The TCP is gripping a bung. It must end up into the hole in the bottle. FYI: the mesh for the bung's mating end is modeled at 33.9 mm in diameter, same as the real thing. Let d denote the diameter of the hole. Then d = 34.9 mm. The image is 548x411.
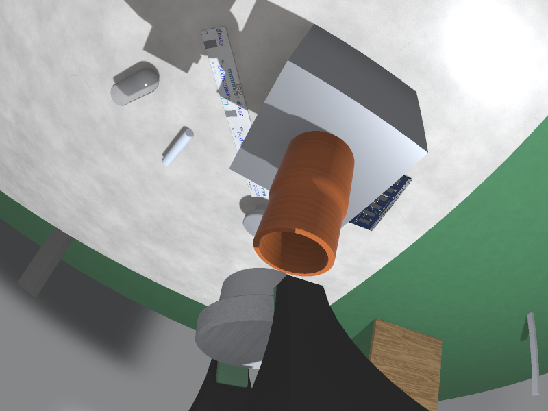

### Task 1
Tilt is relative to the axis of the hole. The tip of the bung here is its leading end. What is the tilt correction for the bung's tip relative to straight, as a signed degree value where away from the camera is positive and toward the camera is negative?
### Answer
-10°

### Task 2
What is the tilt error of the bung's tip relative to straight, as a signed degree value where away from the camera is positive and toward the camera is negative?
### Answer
+10°

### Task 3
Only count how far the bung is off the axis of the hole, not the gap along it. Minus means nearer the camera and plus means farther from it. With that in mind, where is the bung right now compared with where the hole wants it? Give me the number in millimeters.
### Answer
-8.4 mm

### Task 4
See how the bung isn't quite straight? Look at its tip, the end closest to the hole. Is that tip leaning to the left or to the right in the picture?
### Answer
Left

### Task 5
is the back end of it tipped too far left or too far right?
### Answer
right

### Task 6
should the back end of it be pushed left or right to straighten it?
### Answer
left

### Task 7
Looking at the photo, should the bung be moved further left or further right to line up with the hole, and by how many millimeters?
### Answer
Further right, 8.8 mm

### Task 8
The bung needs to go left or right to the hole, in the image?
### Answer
Right

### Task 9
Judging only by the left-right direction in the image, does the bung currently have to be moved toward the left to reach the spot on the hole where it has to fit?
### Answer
No
